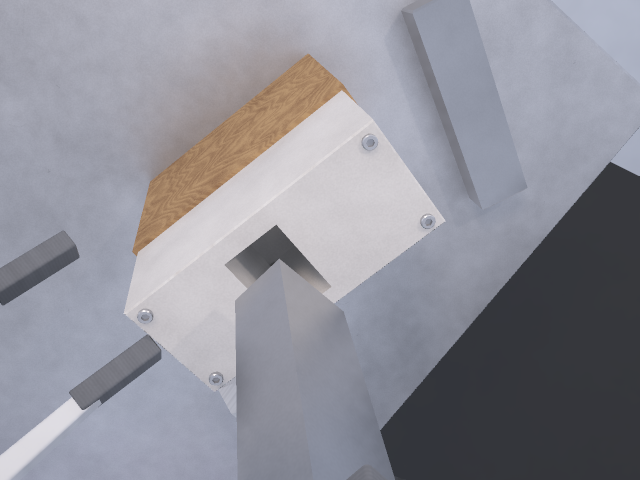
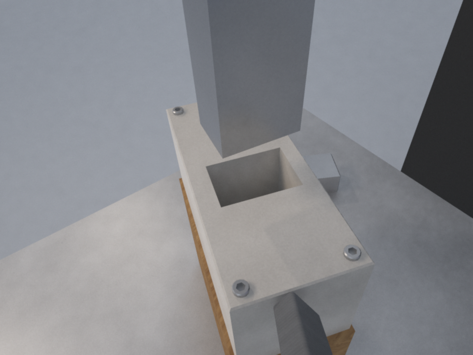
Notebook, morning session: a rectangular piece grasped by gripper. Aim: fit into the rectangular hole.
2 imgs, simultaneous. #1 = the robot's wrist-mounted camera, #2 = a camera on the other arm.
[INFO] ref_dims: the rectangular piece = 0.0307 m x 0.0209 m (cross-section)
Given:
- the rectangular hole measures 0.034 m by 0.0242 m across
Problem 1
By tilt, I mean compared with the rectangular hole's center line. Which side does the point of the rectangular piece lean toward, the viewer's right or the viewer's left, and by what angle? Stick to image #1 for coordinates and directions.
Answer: The viewer's right, 2°

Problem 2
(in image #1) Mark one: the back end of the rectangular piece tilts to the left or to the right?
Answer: left

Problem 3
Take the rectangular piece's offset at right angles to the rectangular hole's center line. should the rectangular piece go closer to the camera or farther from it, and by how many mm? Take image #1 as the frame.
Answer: farther from the camera, 0.8 mm

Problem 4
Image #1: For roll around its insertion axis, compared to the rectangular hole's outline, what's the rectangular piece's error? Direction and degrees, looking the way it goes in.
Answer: Counterclockwise 8°

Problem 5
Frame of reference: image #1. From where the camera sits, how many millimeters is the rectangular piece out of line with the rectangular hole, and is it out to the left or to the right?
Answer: 1.4 mm, to the right

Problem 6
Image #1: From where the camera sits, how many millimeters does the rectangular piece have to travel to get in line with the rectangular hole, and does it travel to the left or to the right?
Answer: 1.4 mm, to the left
